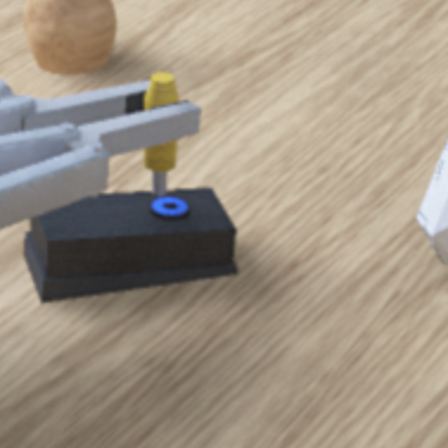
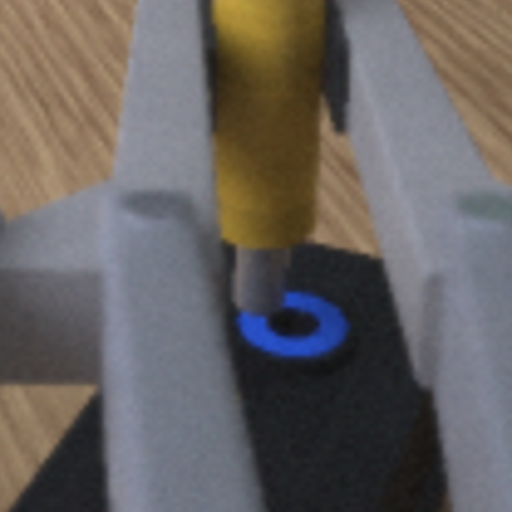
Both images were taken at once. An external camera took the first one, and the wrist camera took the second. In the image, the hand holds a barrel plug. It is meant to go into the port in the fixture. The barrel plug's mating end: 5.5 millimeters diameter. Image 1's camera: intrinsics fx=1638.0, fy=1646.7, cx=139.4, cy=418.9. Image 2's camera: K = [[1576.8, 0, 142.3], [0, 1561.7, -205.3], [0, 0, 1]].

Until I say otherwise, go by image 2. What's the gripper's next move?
Tilt the barrel plug's rear end 2.4 degrees away from the camera, pivoting on its tip. Move the barrel plug 3.7 mm right and 2.4 mm away from the camera. Then guide it straight in.
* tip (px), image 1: (159, 193)
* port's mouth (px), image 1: (170, 206)
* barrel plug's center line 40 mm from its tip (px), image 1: (162, 84)
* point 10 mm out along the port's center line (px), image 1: (172, 179)
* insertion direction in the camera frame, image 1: [-0.06, 0.82, 0.56]
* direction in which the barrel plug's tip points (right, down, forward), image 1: [-0.02, 0.81, 0.59]
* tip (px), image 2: (259, 305)
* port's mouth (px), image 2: (292, 323)
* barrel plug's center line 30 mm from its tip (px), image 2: (267, 58)
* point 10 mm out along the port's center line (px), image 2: (295, 243)
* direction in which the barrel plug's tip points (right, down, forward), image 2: [-0.01, 0.95, 0.31]
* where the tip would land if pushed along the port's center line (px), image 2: (258, 334)
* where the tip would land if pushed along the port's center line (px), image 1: (158, 203)
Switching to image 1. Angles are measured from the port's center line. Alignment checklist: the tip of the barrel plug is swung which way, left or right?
right
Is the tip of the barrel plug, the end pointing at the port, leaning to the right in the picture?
Yes
